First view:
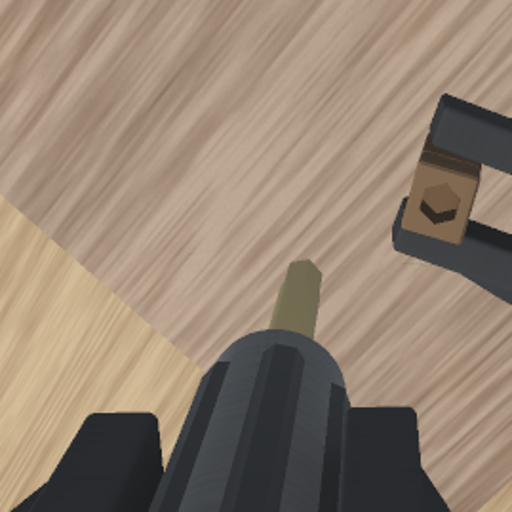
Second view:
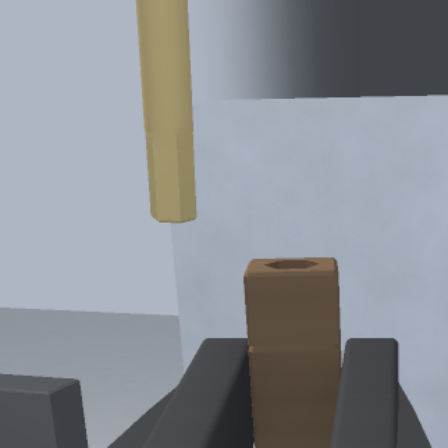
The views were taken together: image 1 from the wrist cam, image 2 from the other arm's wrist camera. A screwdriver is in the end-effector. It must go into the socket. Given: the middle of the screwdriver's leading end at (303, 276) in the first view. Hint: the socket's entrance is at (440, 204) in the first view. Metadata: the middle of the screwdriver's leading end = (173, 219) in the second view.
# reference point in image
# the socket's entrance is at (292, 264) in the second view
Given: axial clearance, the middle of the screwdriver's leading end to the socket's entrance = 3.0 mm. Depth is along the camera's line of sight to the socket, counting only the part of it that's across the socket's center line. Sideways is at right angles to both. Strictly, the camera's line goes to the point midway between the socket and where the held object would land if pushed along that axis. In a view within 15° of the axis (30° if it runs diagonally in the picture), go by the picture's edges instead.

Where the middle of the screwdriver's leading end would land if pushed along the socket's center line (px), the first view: (306, 270)
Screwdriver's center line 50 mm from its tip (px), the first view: (275, 406)
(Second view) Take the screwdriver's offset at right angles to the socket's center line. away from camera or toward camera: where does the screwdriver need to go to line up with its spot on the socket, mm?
toward camera, 16.6 mm
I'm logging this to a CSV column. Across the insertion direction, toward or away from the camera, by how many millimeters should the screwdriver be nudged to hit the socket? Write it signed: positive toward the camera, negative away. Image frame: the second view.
16.6
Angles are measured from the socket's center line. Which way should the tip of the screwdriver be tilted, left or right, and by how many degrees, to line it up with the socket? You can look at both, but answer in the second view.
Right, 2 degrees
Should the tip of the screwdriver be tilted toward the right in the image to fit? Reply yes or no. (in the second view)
yes
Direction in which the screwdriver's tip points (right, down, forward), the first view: [-0.02, -0.41, 0.91]
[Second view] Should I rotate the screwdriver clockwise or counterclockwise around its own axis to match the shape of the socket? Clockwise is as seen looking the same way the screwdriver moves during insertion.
Counterclockwise
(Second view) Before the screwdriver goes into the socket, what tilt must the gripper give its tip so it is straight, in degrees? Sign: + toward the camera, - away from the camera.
+5°
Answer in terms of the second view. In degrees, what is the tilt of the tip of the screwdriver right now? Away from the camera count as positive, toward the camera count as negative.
+5°
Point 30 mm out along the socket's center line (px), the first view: (427, 264)
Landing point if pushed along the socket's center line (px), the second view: (176, 244)
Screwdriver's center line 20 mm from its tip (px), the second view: (163, 35)
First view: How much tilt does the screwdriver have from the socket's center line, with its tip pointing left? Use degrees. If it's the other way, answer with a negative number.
+5
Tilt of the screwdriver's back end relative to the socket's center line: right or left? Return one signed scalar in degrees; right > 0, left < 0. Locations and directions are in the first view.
+5
